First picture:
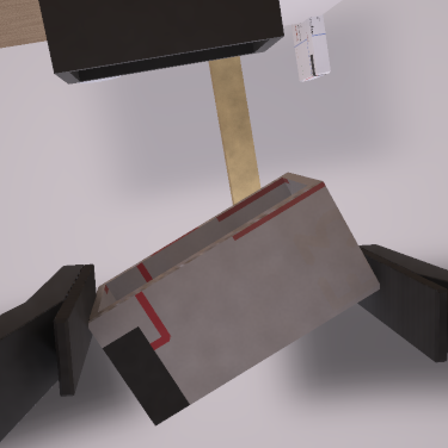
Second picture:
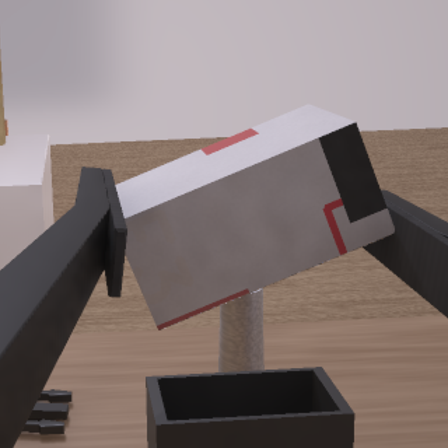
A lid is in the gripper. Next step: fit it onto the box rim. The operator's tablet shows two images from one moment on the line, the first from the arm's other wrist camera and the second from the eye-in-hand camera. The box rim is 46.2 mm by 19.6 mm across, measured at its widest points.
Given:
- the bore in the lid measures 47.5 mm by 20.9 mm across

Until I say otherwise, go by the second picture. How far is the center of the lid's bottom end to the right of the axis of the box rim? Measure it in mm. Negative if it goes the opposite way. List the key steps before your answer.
Leading end at (258, 259), box rim at (244, 393)
Gap along the axis ≈ 37.9 mm
Pushed straight on, it lands at (258, 413)
Its miss has a component of 13.8 px right
Scale that way ≈ 4.32 px/mm
Offset = 13.8 / 4.32 = 3.2 mm
Answer: 3.2
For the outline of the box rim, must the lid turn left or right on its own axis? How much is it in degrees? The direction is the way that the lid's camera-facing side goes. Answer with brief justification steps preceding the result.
Across its leading end, its midline runs from (150, 304) to (367, 214)
Matched to the box rim, that would run from (150, 304) to (367, 214)
So it's rolled about 0°
Answer: 0°
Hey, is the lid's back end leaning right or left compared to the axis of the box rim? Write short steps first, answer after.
Leading end at (258, 259)
20 mm back along its center line: (226, 179)
If it were straight, that would be at (259, 172)
The difference has a component of 32.3 px left
At about 4.68 px/mm, that's 32.3 / 4.68 = 6.9 mm
Its back end leans asin(6.9 / 20) = 20° that way, so its leading end points right
Answer: left
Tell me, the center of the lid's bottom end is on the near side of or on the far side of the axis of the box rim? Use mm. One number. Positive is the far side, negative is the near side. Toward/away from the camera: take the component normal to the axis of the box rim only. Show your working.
The second picture: leading end at (258, 259), box rim at (244, 393)
The first picture: leading end at (198, 238), box rim at (169, 61)
Let g be the gap along the axis, d the offset away from the second picture's camera, and s the offset to the right in the second picture
s ≈ 3.2 mm
In the second picture it looks 28.1 mm out along the axis: 0.84 g + 0.54 d - 0.01 s = 28.1
In the first picture it looks 36.5 mm out along the axis: 0.99 g + 0.12 d - 0.04 s = 36.5
Solving: g = 37.8 mm, d = -6.7 mm
Answer: -6.7
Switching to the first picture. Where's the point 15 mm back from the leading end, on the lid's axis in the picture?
(233, 296)
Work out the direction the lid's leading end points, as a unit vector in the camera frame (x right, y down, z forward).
[-0.51, -0.84, -0.19]
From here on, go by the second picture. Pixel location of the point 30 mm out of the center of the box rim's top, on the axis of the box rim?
(244, 278)
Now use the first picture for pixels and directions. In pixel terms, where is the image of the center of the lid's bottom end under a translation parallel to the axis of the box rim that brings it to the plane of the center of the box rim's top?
(165, 57)
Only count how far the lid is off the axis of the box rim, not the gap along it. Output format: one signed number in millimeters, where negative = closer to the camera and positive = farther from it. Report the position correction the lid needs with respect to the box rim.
7.7
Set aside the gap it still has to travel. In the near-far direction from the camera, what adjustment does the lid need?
Move it farther from the camera.
